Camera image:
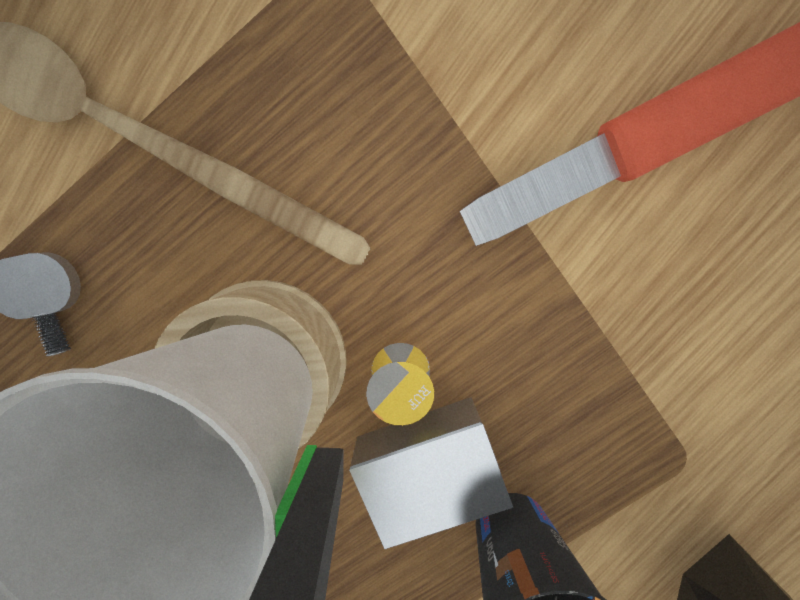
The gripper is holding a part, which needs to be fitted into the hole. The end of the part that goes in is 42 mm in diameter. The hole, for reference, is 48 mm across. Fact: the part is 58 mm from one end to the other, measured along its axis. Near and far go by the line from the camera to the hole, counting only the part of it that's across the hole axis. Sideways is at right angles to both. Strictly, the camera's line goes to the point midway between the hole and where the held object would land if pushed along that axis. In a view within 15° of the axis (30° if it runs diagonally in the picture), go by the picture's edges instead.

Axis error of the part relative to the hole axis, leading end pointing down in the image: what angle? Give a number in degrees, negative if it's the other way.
0
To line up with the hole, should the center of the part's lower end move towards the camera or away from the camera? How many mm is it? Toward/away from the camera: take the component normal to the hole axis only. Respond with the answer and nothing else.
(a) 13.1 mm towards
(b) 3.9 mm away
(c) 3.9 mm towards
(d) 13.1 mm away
b
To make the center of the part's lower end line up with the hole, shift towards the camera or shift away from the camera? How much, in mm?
3.9 mm away
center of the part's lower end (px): x=246, y=388
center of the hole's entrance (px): x=239, y=385
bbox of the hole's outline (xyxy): [166, 315, 311, 451]
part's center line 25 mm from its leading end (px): x=207, y=429
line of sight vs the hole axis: 32°
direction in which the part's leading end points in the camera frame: [0.00, -0.18, 0.98]
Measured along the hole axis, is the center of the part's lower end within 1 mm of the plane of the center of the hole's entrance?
no
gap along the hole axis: 4.3 mm
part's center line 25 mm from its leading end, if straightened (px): x=206, y=429
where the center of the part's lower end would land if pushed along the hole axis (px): x=252, y=382
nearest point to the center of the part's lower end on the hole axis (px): x=233, y=391
